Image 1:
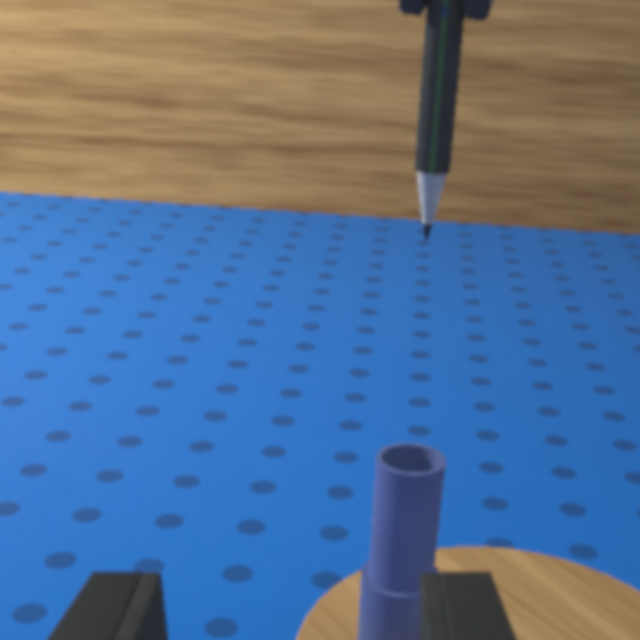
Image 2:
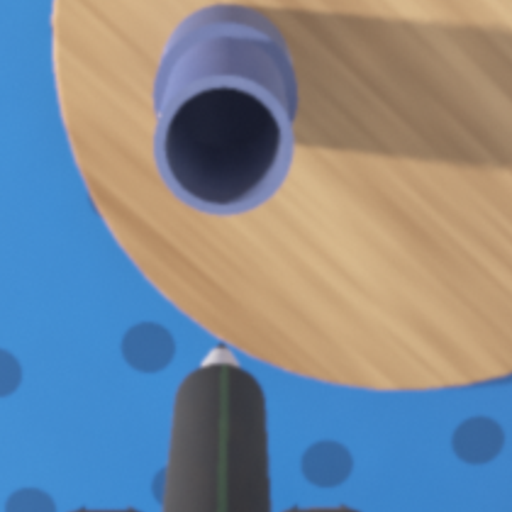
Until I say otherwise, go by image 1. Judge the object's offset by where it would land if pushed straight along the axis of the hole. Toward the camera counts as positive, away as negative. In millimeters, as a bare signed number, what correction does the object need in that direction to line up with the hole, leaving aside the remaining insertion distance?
-6.5

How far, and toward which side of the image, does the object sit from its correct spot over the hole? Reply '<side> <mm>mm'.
left 0.7mm
